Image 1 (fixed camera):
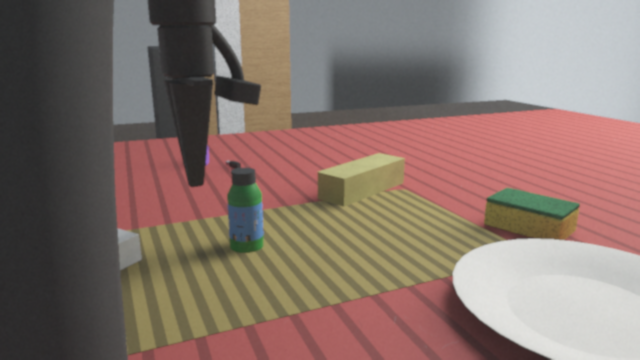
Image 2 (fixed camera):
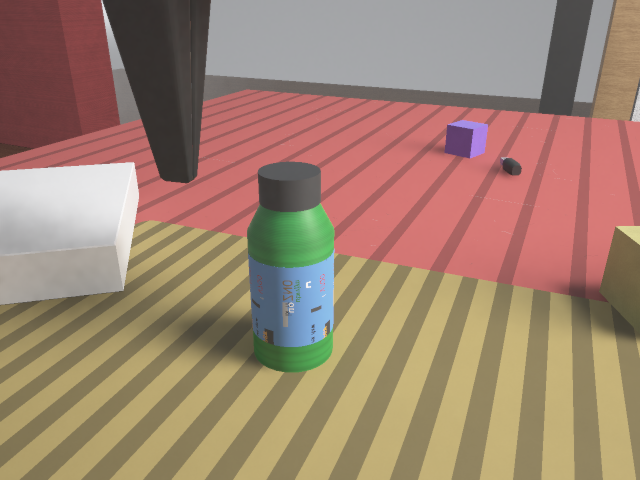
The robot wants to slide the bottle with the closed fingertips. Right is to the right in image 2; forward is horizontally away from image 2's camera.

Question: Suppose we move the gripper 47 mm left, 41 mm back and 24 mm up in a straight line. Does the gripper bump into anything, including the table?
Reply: No
